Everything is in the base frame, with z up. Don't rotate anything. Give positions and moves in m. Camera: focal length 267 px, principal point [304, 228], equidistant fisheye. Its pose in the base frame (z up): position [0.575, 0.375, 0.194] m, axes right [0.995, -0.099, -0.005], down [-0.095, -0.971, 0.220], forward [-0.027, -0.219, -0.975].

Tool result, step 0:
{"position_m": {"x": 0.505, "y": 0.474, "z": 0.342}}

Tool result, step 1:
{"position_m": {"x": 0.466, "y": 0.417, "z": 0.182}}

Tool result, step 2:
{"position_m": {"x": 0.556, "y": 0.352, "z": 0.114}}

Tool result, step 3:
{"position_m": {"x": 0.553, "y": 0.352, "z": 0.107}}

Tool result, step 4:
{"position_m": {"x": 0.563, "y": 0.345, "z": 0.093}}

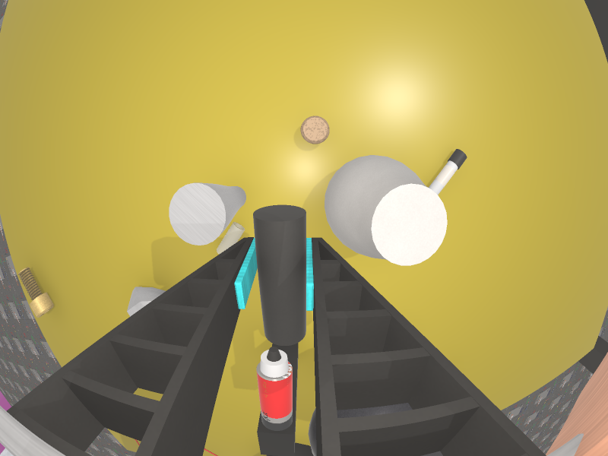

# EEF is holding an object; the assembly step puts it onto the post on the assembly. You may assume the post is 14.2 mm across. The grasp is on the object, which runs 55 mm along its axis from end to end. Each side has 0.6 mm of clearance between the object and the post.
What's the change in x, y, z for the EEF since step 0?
{"x": 0.058, "y": -0.129, "z": -0.249}

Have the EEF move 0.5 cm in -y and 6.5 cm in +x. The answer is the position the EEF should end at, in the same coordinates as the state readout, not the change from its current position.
{"x": 0.628, "y": 0.340, "z": 0.093}
